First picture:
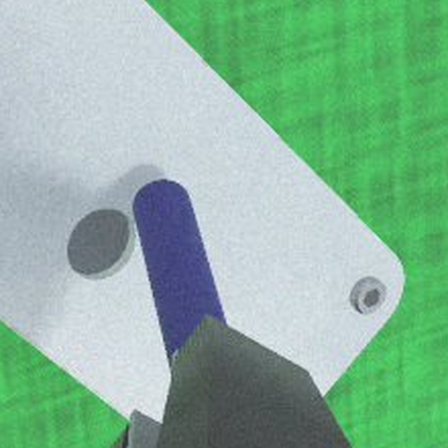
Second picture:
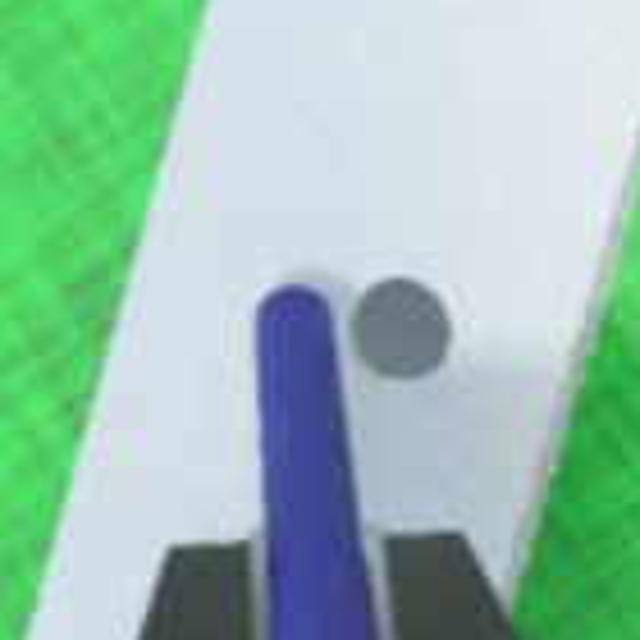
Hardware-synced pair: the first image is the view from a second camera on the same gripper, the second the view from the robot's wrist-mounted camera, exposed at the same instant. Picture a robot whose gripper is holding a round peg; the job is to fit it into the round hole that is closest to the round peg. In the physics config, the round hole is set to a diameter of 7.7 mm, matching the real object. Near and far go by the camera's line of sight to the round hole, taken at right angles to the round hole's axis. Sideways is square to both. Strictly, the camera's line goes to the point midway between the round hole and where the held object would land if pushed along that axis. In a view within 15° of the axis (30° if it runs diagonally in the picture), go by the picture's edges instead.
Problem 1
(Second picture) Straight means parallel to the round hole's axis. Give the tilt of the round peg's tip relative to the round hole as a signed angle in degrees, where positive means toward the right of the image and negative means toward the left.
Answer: -16°
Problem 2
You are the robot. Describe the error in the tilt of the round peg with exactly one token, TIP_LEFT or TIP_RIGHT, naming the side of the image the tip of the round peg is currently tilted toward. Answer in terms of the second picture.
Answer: TIP_LEFT
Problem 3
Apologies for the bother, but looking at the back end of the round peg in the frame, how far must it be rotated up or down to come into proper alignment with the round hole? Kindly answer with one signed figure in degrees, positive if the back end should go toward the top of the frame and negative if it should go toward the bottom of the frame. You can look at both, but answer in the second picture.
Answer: +15°
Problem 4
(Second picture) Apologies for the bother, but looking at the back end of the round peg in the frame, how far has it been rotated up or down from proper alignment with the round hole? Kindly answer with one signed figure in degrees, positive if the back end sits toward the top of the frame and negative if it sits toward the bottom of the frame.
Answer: -15°
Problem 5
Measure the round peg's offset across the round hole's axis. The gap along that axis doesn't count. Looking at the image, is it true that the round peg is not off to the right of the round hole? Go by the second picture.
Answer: Yes
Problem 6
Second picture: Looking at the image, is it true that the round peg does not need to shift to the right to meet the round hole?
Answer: No
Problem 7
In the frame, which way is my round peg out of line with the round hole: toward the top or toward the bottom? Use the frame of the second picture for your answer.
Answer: top
